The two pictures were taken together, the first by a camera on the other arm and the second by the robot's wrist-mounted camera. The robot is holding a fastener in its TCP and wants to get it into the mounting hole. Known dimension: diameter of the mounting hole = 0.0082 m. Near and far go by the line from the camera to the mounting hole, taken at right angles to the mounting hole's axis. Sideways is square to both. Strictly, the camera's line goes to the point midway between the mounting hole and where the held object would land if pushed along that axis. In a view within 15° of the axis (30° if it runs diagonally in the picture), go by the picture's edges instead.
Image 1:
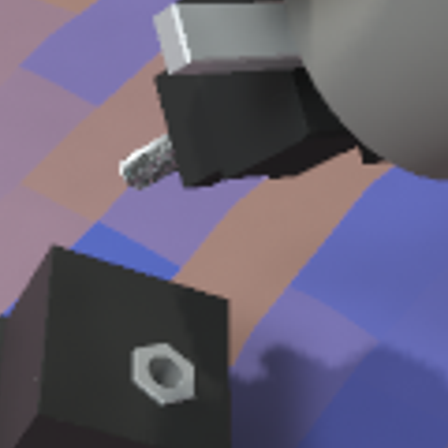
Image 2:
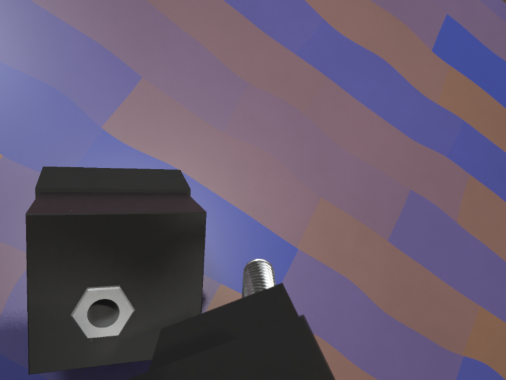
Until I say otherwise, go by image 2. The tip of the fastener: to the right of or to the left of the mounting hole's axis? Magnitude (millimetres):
39.9 mm right
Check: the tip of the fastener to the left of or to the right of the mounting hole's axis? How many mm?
39.9 mm right
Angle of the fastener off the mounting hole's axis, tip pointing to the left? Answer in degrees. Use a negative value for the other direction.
-21
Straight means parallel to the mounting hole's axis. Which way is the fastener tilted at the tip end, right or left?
Right
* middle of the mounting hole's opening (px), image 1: (165, 372)
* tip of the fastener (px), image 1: (135, 173)
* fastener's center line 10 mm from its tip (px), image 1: (161, 158)
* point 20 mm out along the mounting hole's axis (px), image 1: (206, 318)
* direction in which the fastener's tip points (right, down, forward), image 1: [-0.53, 0.28, 0.80]
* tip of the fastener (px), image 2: (258, 271)
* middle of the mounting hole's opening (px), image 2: (103, 313)
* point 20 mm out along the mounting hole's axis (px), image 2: (104, 352)
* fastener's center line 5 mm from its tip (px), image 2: (258, 282)
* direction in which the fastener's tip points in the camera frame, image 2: [0.00, -0.35, 0.94]
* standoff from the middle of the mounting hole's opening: 17.6 mm
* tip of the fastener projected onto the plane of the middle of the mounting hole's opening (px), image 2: (238, 250)
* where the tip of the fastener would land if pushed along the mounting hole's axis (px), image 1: (103, 222)
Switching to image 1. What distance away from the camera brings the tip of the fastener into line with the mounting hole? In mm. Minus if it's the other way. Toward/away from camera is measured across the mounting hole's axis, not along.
-26.7
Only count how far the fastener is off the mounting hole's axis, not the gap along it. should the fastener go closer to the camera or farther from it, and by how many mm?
closer to the camera, 26.7 mm
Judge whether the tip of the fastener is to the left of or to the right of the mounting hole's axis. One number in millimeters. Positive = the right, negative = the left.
-29.7
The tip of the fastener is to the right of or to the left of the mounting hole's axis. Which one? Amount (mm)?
29.7 mm left
